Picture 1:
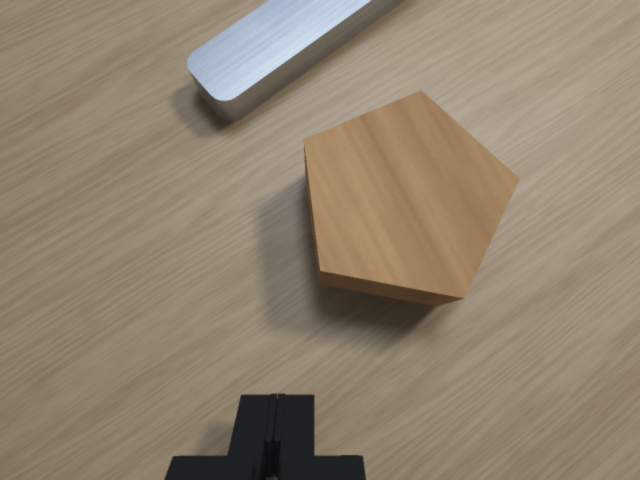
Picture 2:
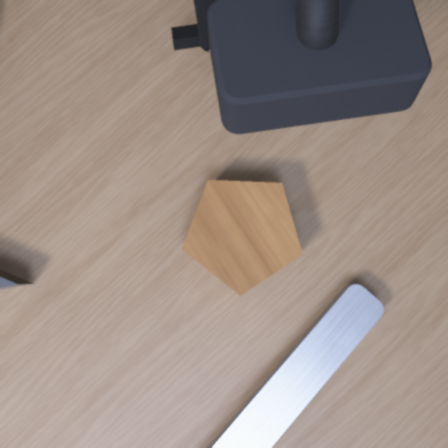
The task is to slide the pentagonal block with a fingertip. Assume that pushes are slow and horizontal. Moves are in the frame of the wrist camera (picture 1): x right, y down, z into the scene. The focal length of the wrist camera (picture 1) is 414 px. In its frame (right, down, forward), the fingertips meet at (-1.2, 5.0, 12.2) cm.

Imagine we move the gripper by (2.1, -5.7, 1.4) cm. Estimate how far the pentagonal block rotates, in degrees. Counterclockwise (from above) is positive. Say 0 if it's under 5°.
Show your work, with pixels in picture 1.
The push goes from (278, 410) to (346, 220).
In picture 1, it goes mostly up.
The center of mass is at (397, 206).
The push's line passes left of the center of mass.
Pushing up, left of the center of mass, turns it clockwise.
Answer: -11
